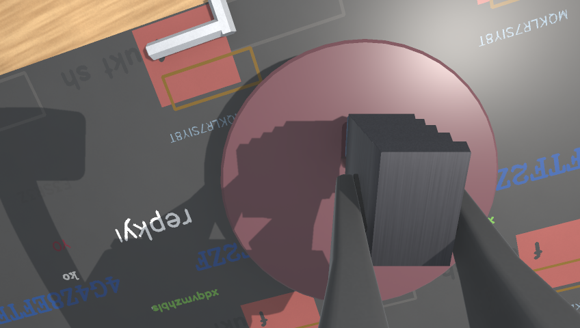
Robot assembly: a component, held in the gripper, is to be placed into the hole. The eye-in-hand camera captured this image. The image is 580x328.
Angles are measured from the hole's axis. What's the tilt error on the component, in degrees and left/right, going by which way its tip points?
2° left

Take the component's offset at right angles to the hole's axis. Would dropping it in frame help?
Yes

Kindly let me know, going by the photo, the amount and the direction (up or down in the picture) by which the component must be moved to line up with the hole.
Down, 5.4 mm

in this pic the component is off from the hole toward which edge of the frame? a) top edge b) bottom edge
a

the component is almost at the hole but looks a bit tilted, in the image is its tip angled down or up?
its tip is angled up.

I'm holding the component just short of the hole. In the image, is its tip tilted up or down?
Up
